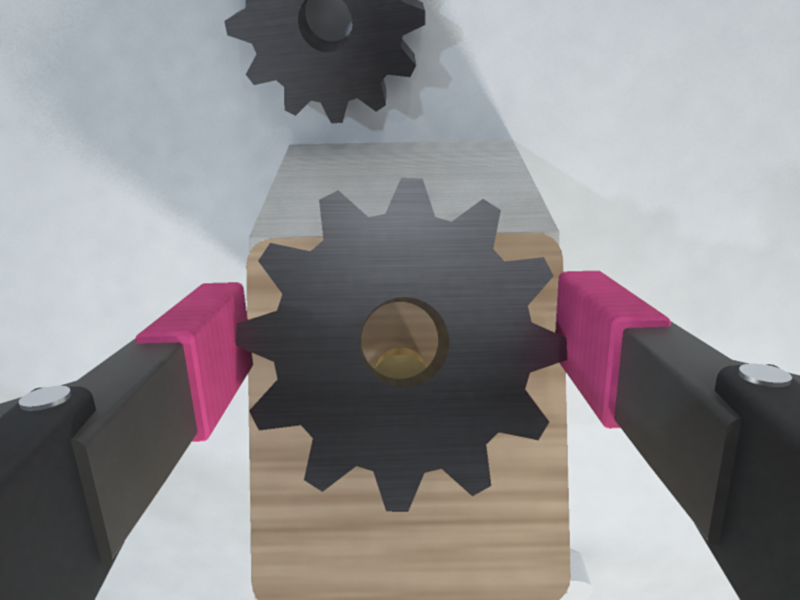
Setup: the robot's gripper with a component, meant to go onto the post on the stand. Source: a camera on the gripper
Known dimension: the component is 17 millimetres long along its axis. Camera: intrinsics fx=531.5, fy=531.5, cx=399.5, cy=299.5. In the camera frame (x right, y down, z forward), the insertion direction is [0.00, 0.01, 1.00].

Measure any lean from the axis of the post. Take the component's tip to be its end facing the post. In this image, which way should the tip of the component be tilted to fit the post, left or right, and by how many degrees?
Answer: Right, 3.2 degrees
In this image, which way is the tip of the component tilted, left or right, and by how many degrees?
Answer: Left, 3.2 degrees
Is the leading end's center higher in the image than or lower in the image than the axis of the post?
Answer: Higher
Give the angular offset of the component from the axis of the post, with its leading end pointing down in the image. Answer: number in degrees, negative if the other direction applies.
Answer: 2.5
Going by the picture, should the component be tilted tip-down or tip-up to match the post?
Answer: tip-up
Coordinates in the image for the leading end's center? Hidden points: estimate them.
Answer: [399, 340]
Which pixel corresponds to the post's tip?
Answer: [400, 386]
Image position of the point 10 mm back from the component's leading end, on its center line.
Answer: [402, 341]
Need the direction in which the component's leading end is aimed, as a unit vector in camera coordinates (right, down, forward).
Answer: [-0.05, 0.06, 1.00]
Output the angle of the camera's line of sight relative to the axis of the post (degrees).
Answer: 8.5
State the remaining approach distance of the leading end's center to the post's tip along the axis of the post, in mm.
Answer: Can't tell exactly when looking along the axis: about 0 to 9 mm. A side view would help.
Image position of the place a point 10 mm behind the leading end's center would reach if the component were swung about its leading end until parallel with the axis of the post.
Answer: [399, 343]
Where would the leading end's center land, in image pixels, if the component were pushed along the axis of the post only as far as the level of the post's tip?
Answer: [399, 339]
